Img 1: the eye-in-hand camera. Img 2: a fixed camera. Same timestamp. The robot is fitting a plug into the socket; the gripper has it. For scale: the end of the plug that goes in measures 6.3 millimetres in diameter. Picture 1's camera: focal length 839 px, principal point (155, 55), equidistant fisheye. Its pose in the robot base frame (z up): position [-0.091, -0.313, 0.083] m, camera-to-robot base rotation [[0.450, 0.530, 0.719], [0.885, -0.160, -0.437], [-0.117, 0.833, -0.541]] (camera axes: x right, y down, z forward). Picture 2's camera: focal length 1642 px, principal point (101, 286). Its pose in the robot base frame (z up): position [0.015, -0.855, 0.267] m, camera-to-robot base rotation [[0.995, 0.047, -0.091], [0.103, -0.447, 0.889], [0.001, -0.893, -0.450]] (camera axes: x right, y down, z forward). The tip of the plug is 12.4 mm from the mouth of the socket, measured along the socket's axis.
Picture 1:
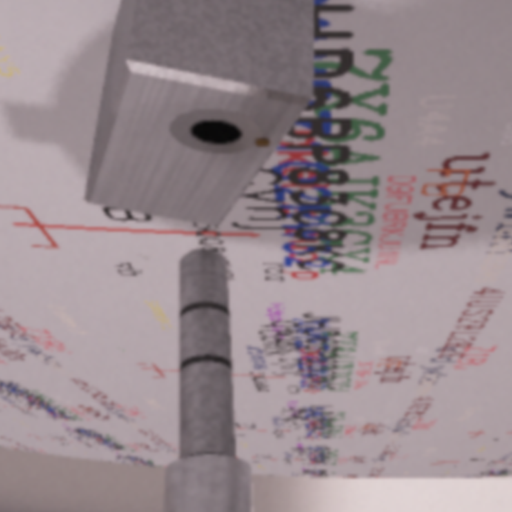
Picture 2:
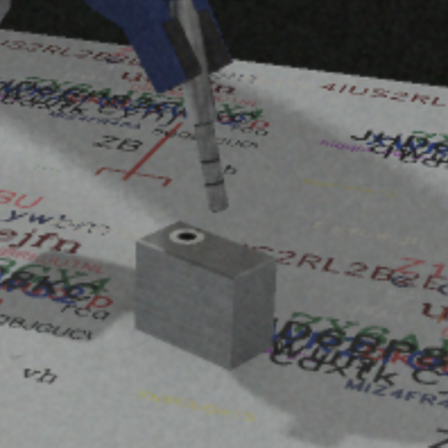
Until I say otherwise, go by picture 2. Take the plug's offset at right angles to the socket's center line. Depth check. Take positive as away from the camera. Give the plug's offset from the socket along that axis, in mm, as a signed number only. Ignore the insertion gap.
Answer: -6

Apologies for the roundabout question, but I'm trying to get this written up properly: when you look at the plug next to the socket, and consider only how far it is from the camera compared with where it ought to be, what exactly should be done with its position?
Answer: Move it farther from the camera

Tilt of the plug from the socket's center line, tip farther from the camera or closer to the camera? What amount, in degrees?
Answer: Closer, 13°

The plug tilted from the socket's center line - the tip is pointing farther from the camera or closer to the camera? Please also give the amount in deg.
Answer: Closer, 13°

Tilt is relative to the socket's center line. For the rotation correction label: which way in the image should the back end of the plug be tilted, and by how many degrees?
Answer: Right, 12°

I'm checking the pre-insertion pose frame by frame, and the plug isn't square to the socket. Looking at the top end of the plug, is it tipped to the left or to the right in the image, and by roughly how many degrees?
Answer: To the left, about 12°
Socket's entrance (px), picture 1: (216, 132)
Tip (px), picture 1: (203, 257)
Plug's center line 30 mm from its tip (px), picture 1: (207, 470)
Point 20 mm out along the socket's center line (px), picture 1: (201, 284)
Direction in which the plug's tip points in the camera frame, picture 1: [0.01, -0.64, 0.77]
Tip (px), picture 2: (219, 210)
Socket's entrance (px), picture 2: (186, 236)
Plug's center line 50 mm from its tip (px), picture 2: (191, 60)
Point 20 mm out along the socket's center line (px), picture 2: (188, 181)
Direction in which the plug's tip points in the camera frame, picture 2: [0.19, 0.96, 0.21]
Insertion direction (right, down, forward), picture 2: [0.00, 0.89, 0.45]
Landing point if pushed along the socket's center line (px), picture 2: (218, 244)
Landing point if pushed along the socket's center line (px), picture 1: (211, 172)
